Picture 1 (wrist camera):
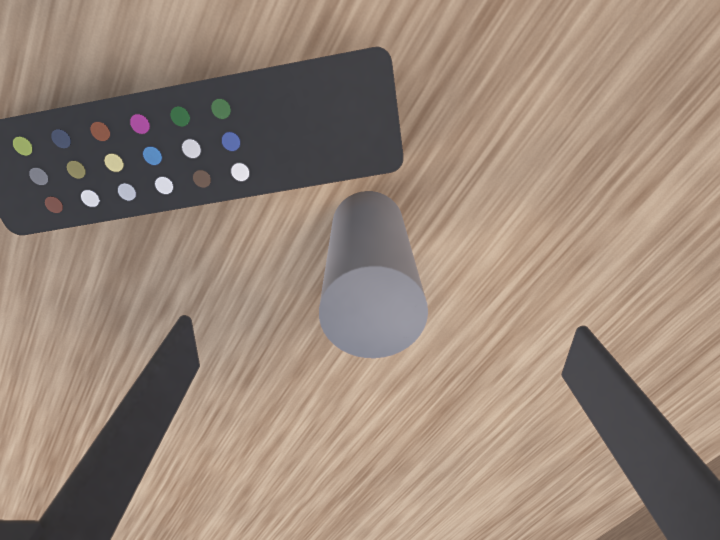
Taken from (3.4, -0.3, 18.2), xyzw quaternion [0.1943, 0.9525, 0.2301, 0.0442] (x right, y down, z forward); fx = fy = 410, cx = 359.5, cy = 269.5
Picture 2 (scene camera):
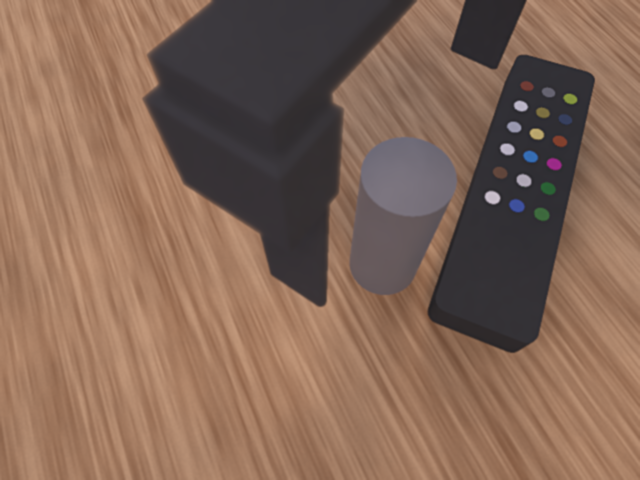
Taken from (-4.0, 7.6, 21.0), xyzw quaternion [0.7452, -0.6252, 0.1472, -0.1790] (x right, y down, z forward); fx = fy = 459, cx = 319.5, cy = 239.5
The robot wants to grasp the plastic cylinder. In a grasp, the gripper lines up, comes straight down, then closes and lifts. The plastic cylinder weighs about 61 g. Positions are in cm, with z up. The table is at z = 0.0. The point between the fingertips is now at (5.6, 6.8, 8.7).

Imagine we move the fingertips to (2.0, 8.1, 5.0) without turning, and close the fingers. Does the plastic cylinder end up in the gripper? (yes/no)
no

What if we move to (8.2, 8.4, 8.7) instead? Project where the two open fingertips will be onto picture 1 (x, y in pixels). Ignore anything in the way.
(154, 406) and (495, 414)
